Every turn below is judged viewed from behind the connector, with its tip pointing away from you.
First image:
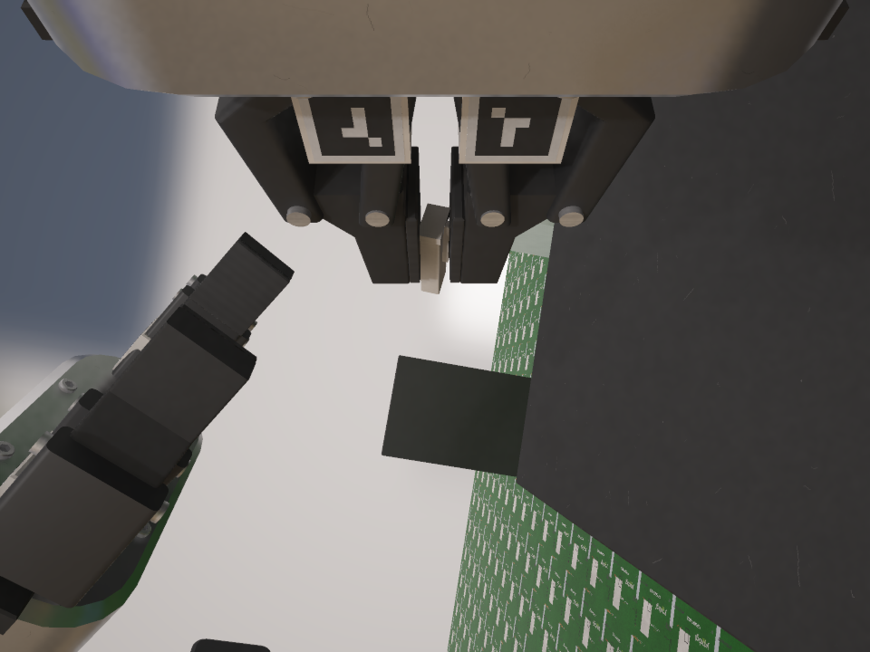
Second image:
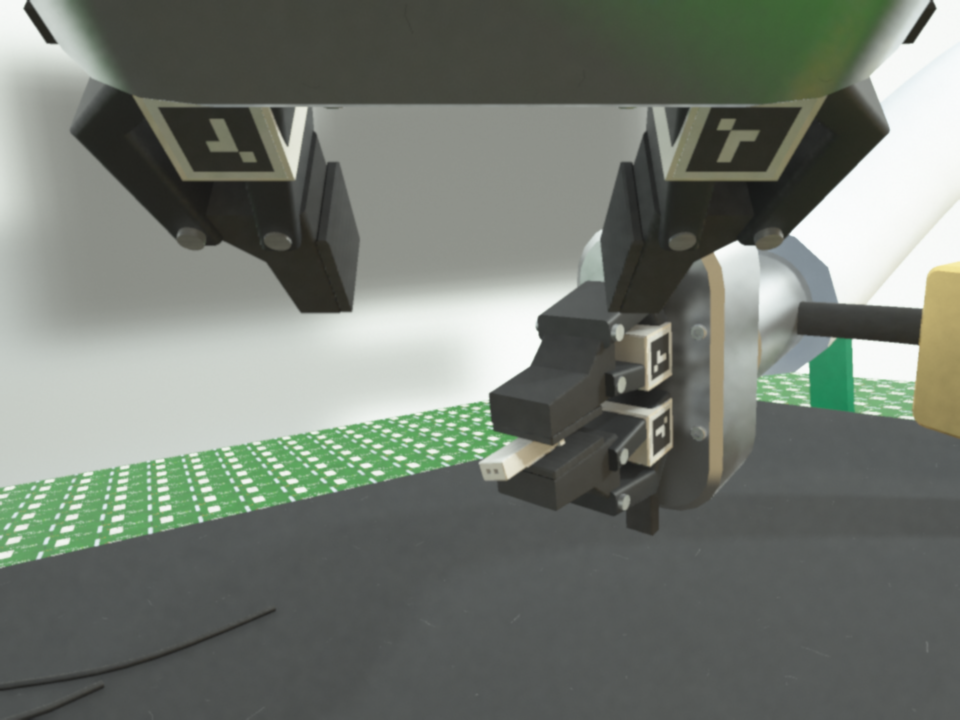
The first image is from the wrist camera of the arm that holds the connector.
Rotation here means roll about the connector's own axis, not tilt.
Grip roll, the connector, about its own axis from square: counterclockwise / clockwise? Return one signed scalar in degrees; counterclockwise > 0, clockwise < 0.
-14
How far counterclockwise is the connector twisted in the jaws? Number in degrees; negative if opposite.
-14
